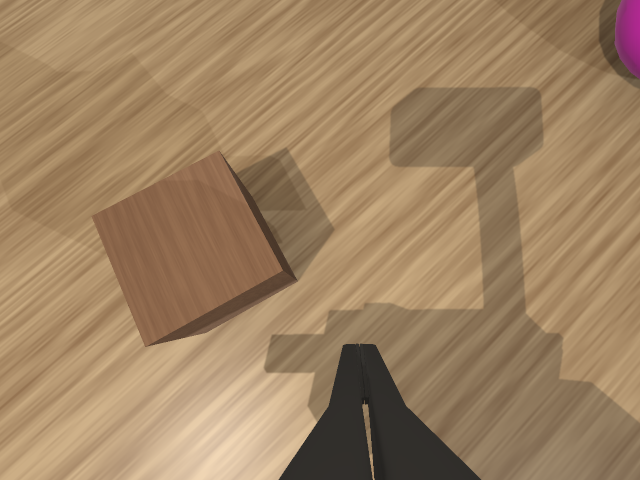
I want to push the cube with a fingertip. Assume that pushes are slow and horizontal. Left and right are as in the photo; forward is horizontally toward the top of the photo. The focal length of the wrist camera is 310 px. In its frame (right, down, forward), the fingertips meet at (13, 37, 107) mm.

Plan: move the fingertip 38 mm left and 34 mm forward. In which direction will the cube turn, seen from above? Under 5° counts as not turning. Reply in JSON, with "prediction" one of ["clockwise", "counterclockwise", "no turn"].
{"prediction": "counterclockwise"}

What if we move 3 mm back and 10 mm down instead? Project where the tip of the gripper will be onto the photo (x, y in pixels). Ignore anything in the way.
(356, 353)

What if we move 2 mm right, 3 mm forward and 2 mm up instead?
(366, 339)

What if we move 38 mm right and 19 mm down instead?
(448, 341)
